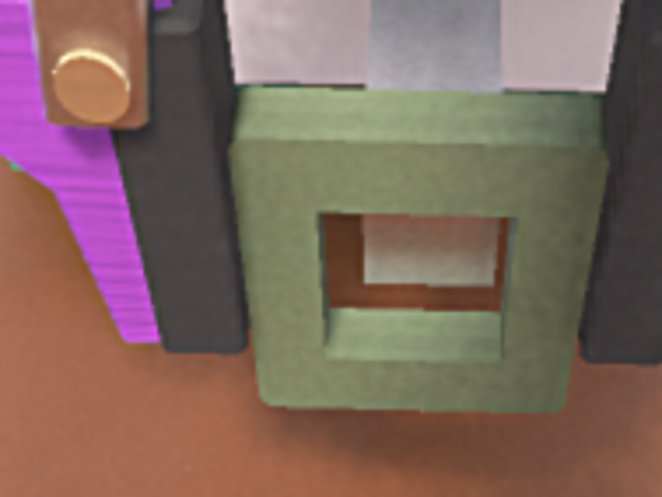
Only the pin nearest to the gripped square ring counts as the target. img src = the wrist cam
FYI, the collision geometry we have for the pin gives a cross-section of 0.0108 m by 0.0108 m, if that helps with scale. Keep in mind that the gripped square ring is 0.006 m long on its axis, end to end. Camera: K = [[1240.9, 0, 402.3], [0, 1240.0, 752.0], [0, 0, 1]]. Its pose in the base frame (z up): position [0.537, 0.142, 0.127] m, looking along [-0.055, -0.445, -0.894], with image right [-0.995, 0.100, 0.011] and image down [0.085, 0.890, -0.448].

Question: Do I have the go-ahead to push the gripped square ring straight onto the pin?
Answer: Yes. It's lined up and straight, so push it straight on.
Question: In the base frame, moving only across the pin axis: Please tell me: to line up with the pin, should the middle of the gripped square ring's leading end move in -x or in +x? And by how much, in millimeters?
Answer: 1.1 mm -x
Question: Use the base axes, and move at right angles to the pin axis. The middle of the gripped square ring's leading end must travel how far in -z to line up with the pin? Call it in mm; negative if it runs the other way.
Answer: -0.8
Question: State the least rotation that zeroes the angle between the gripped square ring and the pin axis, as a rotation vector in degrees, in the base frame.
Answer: [0, 0, 0]
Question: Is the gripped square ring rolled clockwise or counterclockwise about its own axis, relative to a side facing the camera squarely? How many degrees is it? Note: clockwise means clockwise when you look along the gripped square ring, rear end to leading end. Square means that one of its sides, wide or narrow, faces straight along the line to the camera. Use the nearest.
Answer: 0.0°
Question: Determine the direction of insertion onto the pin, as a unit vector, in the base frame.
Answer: [-0.12, -0.99, 0.00]
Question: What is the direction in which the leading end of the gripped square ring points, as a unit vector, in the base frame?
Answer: [-0.12, -0.99, 0.00]
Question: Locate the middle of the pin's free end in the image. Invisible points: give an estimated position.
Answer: (430, 231)
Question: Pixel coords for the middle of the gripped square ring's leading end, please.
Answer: (416, 240)
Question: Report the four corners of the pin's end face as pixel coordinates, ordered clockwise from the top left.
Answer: (362, 171), (503, 174), (493, 286), (364, 282)
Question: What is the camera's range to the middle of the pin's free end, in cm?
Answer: 10.7 cm
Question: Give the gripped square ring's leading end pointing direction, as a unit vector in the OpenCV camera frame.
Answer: [0.02, -0.89, 0.45]
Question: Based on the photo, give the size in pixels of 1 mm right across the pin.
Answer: 12.5
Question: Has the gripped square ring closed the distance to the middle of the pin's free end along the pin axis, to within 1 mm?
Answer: yes
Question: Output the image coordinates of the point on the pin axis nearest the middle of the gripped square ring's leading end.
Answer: (430, 233)
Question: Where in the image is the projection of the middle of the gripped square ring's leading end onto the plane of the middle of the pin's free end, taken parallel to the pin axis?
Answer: (416, 238)
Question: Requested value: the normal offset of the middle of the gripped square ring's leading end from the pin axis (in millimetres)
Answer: 1.4
